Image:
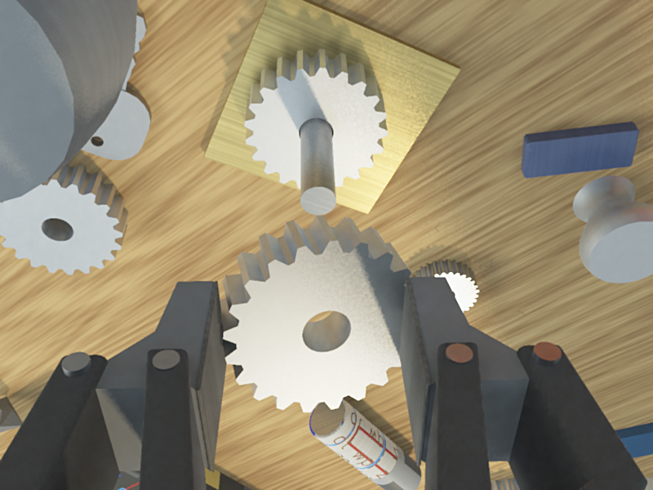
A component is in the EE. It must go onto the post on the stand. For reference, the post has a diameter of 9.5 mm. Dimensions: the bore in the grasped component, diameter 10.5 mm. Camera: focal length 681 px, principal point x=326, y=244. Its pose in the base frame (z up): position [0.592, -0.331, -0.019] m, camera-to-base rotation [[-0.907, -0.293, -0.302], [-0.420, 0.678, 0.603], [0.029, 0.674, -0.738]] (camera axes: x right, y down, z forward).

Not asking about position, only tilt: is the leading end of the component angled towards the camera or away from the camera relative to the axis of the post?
away

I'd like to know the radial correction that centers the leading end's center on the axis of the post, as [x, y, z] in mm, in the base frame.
[-2.1, 0.5, 0.0]

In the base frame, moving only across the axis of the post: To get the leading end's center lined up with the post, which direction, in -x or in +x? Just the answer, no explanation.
-x

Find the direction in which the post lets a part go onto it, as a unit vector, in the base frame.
[0.00, 0.00, -1.00]

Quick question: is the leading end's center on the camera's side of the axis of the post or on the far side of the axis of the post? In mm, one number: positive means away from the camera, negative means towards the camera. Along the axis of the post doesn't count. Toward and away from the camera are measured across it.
-1.4

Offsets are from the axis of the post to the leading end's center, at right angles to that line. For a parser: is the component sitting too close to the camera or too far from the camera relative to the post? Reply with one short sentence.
It is too close to the camera.

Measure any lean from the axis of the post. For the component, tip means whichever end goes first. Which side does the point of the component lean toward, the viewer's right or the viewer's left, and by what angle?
The viewer's left, 13°

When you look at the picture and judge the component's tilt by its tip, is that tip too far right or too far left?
The tip is too far left.
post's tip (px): x=318, y=201
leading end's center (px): x=314, y=302
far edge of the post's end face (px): x=318, y=215
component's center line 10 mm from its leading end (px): x=325, y=328
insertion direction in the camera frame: [-0.03, -0.67, 0.74]
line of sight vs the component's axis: 36°

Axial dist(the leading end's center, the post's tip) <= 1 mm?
no
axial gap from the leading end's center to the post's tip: 37.4 mm
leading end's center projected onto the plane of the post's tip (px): x=311, y=197
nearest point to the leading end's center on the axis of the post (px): x=321, y=306
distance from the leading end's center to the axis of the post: 2.2 mm
